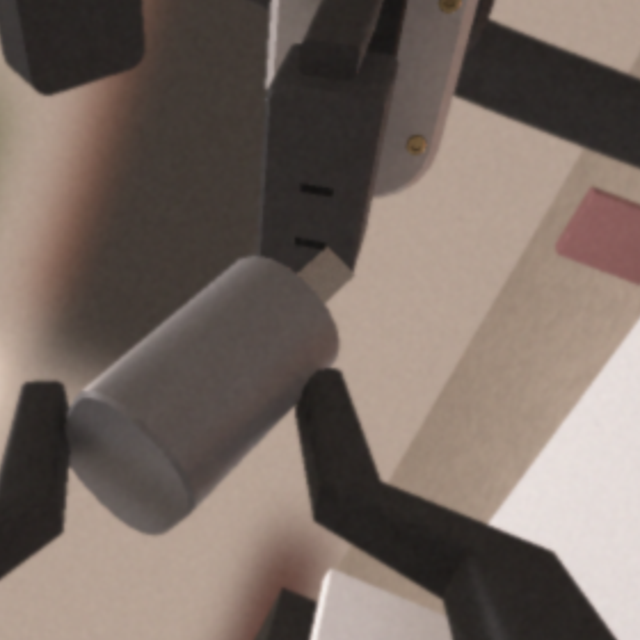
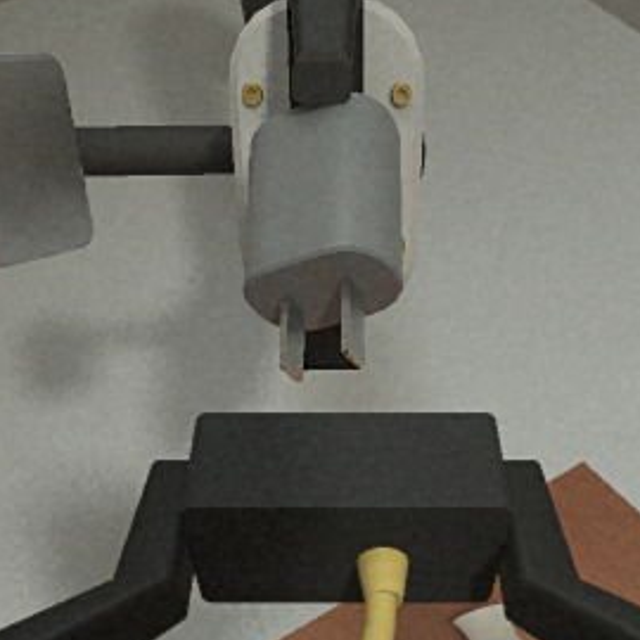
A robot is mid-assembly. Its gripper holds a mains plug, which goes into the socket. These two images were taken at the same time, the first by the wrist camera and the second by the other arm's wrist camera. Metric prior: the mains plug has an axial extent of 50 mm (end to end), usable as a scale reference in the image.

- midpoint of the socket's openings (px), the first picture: (313, 217)
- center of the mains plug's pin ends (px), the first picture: (321, 282)
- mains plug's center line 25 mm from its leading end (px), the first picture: (230, 367)
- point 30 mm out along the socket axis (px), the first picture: (276, 312)
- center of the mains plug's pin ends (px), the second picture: (321, 368)
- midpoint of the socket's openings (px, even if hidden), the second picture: (378, 465)
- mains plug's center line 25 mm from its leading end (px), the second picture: (323, 251)
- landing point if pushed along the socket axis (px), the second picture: (317, 497)
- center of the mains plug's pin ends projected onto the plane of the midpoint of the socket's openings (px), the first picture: (355, 182)
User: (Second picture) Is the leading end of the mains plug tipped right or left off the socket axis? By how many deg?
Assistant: 0 deg
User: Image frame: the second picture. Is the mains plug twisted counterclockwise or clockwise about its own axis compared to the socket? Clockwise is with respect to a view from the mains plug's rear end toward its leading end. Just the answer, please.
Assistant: clockwise
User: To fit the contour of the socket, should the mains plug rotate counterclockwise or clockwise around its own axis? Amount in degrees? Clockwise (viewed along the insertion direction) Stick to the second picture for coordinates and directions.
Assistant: 27 deg counterclockwise
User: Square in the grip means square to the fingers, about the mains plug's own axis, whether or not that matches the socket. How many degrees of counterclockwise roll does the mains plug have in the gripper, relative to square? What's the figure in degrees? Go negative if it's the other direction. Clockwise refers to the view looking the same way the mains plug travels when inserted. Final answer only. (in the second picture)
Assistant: -26
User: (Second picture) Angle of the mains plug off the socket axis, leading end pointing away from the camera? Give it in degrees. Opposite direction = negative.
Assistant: 21
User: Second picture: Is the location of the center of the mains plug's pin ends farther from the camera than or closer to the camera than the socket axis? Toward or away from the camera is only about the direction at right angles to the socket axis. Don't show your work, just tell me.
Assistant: farther
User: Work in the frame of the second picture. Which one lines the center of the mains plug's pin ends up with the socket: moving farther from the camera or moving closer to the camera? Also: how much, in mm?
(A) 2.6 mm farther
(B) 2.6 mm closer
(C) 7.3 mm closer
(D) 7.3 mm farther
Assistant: C
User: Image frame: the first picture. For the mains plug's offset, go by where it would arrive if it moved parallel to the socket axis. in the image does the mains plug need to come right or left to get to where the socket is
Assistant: left
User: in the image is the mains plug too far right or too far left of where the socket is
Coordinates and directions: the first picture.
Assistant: too far right
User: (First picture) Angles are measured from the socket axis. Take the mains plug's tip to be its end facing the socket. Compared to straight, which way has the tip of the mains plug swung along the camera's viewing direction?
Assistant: Toward the camera
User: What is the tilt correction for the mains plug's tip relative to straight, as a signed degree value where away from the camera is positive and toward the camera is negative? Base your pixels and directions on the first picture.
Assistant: +4°
